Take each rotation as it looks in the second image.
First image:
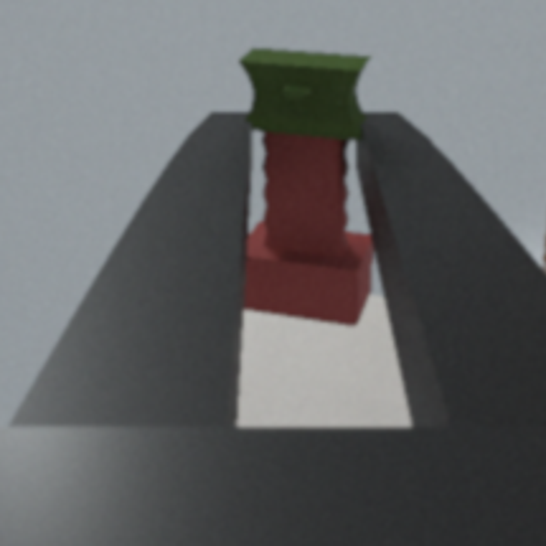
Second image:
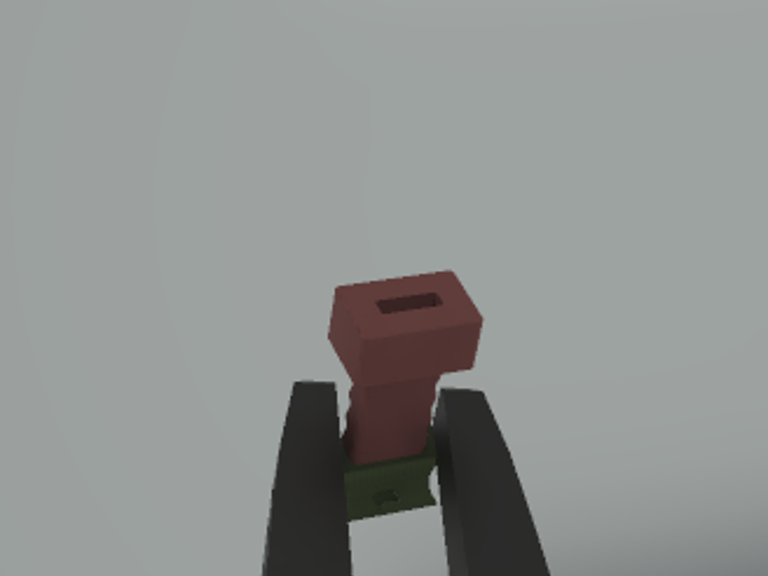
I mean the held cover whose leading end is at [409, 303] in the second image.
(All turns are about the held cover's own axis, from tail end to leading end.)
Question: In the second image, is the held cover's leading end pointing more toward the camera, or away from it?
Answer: toward
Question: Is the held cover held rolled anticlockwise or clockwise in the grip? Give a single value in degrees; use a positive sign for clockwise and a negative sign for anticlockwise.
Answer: -17
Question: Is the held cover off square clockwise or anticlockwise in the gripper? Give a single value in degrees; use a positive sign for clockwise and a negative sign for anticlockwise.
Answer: -17
